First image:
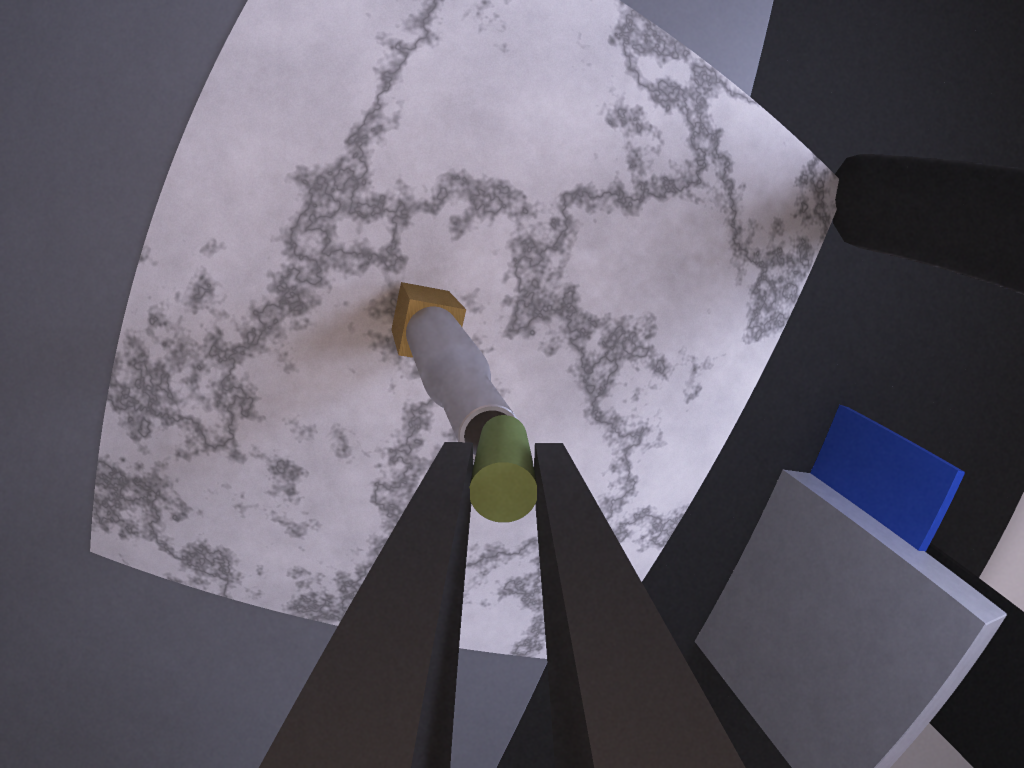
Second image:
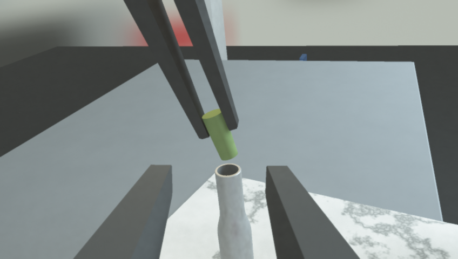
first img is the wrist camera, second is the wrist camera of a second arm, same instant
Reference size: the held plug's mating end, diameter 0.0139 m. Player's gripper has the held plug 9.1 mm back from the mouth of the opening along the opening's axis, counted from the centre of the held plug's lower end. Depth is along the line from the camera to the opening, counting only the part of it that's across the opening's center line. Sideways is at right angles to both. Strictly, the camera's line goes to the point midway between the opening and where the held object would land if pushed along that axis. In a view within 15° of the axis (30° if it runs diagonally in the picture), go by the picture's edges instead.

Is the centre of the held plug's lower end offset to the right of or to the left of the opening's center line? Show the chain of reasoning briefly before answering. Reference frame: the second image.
Leading end at (229, 155), opening at (227, 169)
Gap along the axis ≈ 9.1 mm
Pushed straight in, it lands at (230, 167)
Its miss has a component of 3.0 px right
Scale that way ≈ 1.45 px/mm
Offset = 3.0 / 1.45 = 2.1 mm
So: Right
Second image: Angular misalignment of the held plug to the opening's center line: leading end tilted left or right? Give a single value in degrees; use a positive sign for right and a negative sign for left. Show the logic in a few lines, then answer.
Leading end at (229, 155)
30 mm back along its center line: (213, 116)
If it were straight, that would be at (225, 115)
The difference has a component of 11.7 px left
At about 1.53 px/mm, that's 11.7 / 1.53 = 7.6 mm
Its back end leans asin(7.6 / 30) = 15° that way, so its leading end points right
So: 15
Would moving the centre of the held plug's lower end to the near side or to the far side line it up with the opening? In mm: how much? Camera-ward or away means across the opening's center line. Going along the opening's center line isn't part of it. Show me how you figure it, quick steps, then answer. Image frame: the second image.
The second image: leading end at (229, 155), opening at (227, 169)
The first image: leading end at (503, 436), opening at (489, 434)
Let g be the gap along the axis, d the offset away from the second image's camera, and s the offset to the right in the second image
s ≈ 2.1 mm
In the second image it looks 9.4 mm out along the axis: 0.86 g + 0.52 d = 9.4
In the first image it looks 2.3 mm out along the axis: 0.48 g - 0.83 d + 0.29 s = 2.3
Solving: g = 9.0 mm, d = 3.2 mm
So: 3.2 mm to the near side
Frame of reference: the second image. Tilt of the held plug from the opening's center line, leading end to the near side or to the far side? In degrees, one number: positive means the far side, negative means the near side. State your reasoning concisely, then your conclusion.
If it were straight, the held plug would be seen about 61° from end-on
It's seen about 67° from end-on
Its back end leans 67 - 61 = 6° to the far side, so its leading end points to the near side
So: -6
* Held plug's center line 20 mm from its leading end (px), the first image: (503, 468)
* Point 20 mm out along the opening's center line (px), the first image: (508, 467)
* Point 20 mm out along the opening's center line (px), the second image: (225, 144)
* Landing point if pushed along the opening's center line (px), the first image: (495, 423)
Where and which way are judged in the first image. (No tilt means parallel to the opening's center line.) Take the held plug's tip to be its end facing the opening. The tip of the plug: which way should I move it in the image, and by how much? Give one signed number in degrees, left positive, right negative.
12°
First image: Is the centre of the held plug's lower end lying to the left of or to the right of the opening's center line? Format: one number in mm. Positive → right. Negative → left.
3.0
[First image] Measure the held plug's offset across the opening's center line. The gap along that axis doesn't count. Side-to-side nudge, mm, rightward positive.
-3.0 mm
